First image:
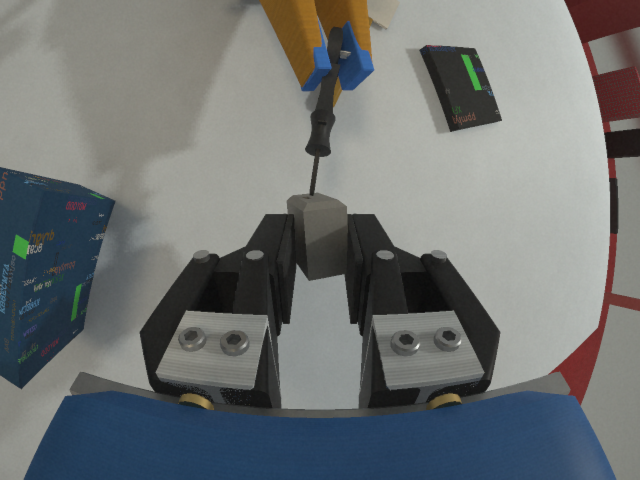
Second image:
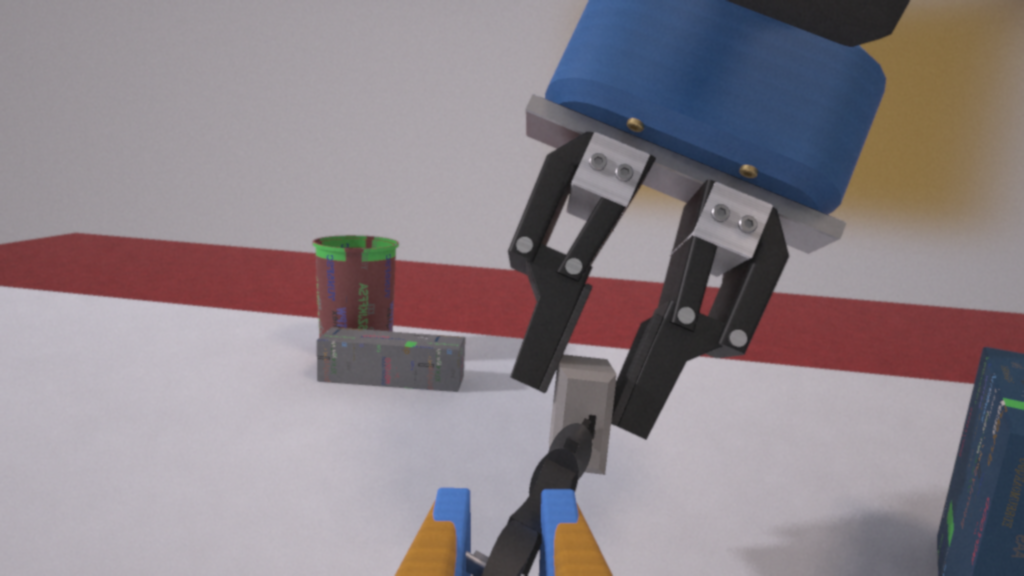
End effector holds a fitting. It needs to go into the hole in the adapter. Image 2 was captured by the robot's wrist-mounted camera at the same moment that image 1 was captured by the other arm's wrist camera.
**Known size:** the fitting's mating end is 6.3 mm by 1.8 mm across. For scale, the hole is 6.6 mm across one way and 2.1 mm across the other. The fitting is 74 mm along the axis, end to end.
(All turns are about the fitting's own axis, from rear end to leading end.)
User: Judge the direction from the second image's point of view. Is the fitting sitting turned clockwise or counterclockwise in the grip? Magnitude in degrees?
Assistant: 19° clockwise

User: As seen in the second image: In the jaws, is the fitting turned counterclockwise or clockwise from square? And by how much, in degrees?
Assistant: 19° clockwise

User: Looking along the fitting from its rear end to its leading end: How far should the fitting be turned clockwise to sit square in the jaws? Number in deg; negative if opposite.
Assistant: -19
